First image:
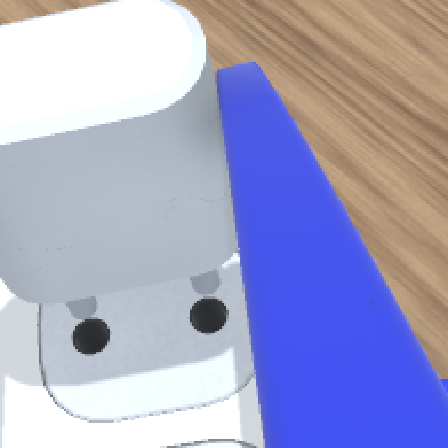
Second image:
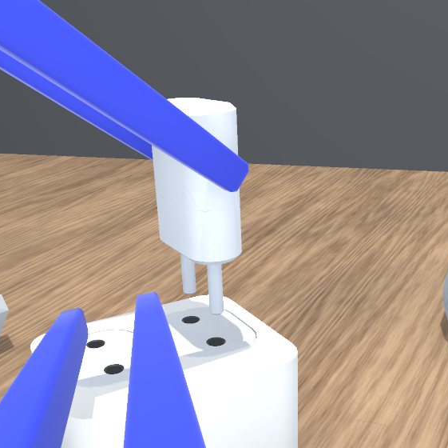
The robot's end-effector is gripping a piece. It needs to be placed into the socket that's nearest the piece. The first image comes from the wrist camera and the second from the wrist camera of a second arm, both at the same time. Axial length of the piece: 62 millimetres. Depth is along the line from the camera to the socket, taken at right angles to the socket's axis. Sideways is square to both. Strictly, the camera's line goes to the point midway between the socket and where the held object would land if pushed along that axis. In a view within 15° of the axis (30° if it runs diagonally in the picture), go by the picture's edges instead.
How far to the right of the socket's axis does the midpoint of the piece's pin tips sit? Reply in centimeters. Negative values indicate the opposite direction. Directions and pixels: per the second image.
0.06
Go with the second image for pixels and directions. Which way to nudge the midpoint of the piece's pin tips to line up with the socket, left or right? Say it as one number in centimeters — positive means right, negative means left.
-0.06
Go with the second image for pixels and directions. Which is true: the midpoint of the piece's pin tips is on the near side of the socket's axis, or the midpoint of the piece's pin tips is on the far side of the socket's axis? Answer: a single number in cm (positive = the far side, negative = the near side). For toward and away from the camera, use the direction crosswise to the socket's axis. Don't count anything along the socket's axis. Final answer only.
-0.11
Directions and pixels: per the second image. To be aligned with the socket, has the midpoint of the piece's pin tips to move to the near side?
no
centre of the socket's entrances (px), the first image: (149, 325)
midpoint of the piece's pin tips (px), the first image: (145, 295)
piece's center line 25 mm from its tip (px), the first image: (113, 218)
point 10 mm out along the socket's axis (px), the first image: (138, 299)
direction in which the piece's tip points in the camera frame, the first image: [0.16, 0.56, 0.81]
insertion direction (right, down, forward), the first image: [0.17, 0.56, 0.81]
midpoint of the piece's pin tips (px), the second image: (202, 302)
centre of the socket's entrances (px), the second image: (202, 330)
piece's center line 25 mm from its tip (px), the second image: (197, 227)
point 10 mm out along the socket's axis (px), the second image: (201, 302)
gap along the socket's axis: 1.06 cm
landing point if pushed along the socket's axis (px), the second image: (204, 331)
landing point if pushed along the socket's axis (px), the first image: (157, 324)
